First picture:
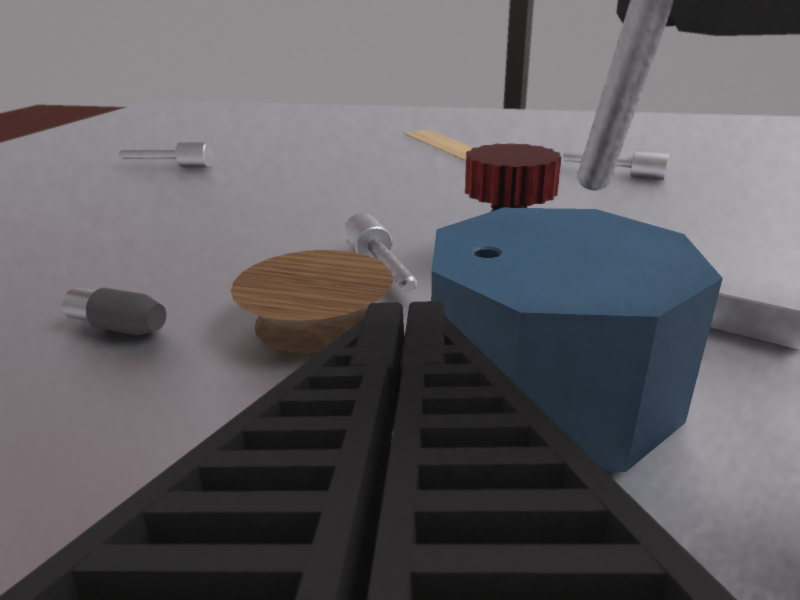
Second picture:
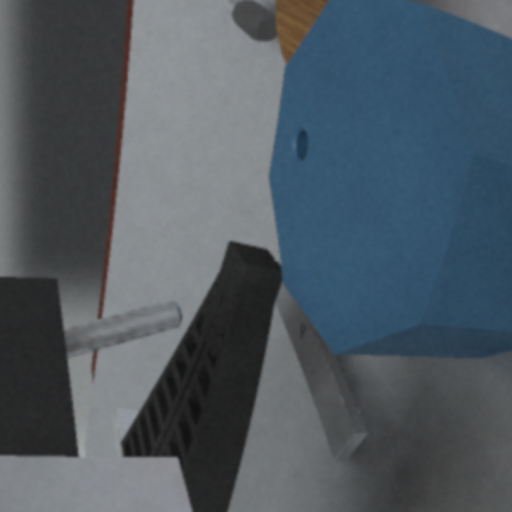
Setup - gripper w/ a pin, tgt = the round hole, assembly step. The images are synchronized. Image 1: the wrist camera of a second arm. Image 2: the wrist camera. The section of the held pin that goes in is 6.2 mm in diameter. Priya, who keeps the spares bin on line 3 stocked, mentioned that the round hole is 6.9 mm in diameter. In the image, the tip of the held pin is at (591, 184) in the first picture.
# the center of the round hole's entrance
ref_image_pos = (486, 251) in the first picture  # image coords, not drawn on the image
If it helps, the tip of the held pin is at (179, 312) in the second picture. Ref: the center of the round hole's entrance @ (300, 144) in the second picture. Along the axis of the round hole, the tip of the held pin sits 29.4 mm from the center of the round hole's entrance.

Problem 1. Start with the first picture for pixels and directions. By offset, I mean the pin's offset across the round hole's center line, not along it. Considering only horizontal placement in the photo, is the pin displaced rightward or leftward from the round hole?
It's displaced rightward.

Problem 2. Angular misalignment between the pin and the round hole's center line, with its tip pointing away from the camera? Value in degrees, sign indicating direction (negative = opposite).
13.9

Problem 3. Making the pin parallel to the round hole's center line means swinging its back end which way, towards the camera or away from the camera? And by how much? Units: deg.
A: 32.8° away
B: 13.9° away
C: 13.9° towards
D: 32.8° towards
B

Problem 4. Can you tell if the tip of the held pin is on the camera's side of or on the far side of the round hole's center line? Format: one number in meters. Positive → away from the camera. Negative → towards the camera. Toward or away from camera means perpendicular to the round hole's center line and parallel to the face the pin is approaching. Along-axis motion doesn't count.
-0.0331

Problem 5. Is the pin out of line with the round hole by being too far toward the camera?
Yes

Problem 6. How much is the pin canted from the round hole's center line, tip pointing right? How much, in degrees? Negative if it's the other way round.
-8.0

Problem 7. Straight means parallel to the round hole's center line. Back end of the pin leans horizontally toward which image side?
Right
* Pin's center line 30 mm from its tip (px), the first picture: (645, 19)
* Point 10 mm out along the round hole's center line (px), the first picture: (488, 216)
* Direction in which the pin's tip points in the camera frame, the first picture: [-0.07, 0.73, 0.68]
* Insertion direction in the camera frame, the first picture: [0.02, 0.89, 0.46]
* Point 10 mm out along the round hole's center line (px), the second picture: (261, 139)
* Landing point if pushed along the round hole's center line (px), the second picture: (298, 316)
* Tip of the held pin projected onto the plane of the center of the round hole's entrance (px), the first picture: (573, 318)
